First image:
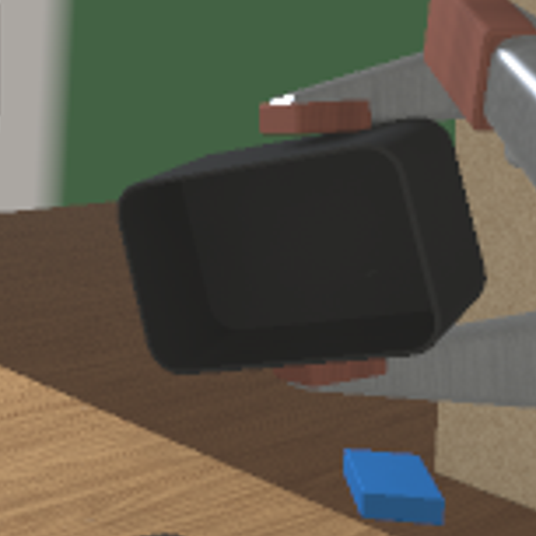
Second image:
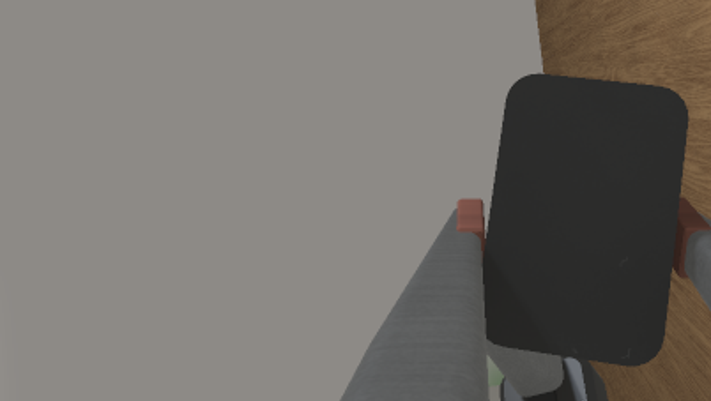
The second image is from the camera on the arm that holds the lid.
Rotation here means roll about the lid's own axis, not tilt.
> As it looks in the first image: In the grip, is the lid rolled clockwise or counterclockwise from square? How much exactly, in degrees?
9° counterclockwise
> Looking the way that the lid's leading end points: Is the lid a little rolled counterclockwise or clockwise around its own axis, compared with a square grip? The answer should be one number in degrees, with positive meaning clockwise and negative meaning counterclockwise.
9
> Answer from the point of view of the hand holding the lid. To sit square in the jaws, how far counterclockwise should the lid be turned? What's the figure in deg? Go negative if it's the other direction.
9
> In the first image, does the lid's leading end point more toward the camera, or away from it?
toward
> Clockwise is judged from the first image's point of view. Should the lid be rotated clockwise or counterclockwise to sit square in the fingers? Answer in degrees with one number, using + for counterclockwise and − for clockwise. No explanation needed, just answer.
-9
